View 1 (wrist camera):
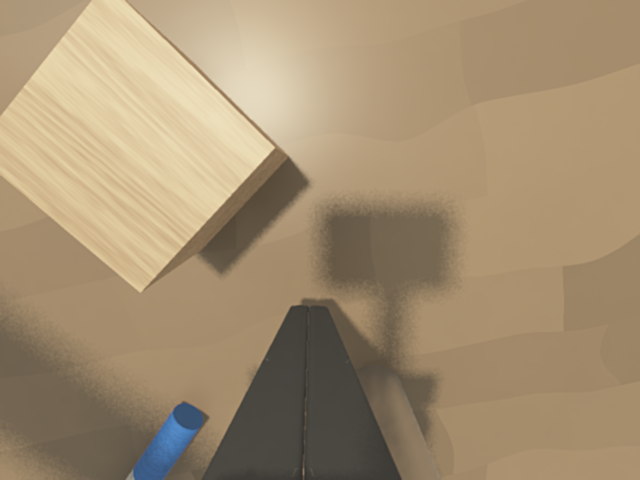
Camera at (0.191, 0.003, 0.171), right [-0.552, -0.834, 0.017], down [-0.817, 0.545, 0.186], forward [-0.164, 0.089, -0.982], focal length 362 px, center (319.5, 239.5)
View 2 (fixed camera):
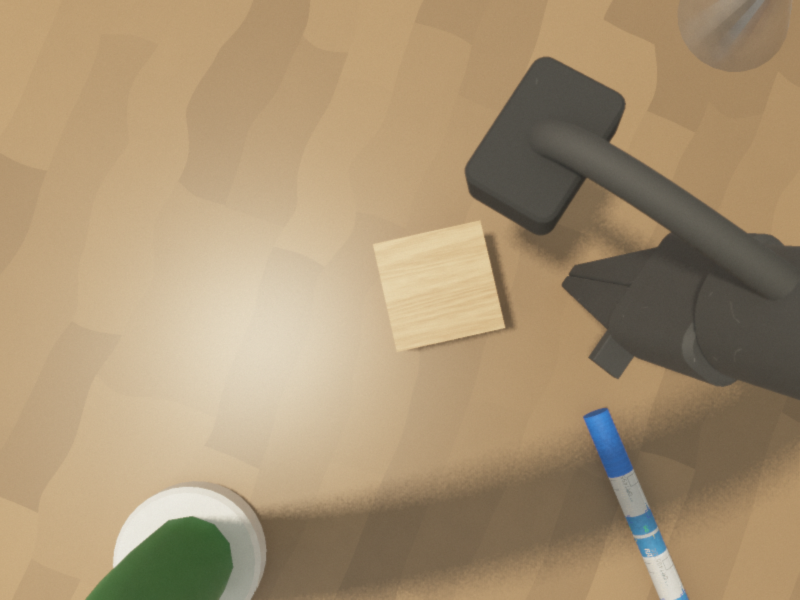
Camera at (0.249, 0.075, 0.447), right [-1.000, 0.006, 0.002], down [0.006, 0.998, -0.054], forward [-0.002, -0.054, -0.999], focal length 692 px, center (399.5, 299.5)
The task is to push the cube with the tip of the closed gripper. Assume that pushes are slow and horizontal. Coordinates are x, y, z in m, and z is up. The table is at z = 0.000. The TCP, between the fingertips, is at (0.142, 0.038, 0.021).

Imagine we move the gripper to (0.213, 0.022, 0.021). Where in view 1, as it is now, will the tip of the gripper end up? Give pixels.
(243, 150)

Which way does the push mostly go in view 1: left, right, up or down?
up

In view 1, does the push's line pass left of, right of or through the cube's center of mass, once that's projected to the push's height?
Right of it

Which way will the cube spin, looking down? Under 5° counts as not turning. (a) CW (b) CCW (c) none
b

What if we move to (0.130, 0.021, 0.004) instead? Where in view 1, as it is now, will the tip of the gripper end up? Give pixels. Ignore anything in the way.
(353, 297)

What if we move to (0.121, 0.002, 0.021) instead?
(405, 305)

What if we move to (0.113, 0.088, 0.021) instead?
(255, 417)

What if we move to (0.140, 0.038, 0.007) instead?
(311, 302)
